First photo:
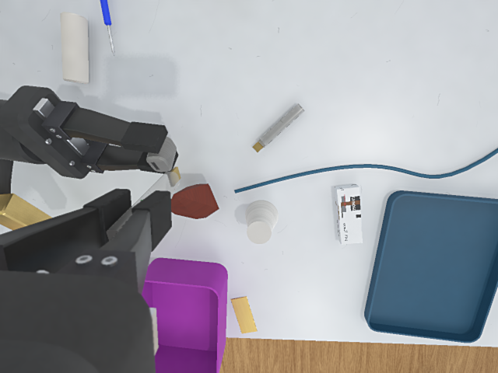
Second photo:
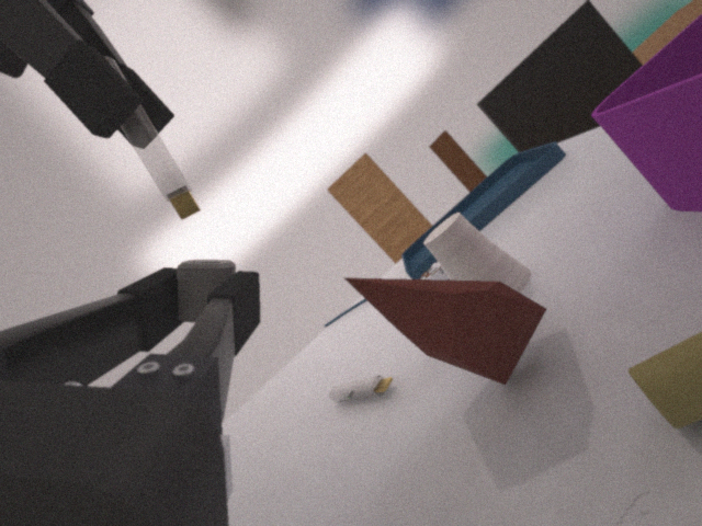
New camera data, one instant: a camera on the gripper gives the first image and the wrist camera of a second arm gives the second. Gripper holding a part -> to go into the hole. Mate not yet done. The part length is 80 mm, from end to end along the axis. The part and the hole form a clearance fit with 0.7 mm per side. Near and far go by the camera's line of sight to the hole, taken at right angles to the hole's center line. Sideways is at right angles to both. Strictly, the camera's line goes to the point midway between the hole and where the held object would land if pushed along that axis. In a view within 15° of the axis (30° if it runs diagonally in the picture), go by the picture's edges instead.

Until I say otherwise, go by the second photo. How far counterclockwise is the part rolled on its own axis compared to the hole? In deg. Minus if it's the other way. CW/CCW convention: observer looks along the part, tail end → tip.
+1
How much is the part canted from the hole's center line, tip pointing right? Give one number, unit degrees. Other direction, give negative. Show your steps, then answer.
Tip at (191, 215)
50 mm back along its center line: (135, 123)
If it were straight, that would be at (189, 114)
The difference has a component of 54.6 px left
At about 2.28 px/mm, that's 54.6 / 2.28 = 23.9 mm
Its tail end leans asin(23.9 / 50) = 29° that way, so its tip points right
So: +29
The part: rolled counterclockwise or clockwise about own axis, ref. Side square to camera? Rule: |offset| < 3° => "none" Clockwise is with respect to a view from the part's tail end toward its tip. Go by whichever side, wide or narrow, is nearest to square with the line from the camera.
clockwise
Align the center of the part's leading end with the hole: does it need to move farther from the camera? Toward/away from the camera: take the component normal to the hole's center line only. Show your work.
The second photo: tip at (191, 215), hole at (205, 262)
The first photo: tip at (178, 172), hole at (155, 166)
Let g be the gap along the axis, d the offset away from the second photo's camera, and s the offset to the right in the second photo
s ≈ -5.8 mm
In the second photo it looks 24.2 mm out along the axis: 0.99 g + 0.12 d = 24.2
In the first photo it looks 17.6 mm across the axis (right is positive): 0.6 d + 0.8 s = 17.6
Solving: g = 20.0 mm, d = 37.1 mm
So: no
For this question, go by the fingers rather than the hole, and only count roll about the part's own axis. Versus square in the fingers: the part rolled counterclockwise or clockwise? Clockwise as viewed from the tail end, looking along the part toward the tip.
counterclockwise
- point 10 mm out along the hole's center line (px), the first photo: (152, 175)
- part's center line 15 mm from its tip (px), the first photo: (169, 181)
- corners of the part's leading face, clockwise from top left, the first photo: (175, 166), (177, 166), (180, 177), (178, 177)
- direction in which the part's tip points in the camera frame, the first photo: [0.19, -0.49, 0.85]
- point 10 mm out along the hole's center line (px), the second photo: (205, 239)
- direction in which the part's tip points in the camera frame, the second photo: [0.45, 0.87, 0.20]
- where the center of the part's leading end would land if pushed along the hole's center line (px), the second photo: (192, 253)
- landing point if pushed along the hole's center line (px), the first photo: (182, 152)
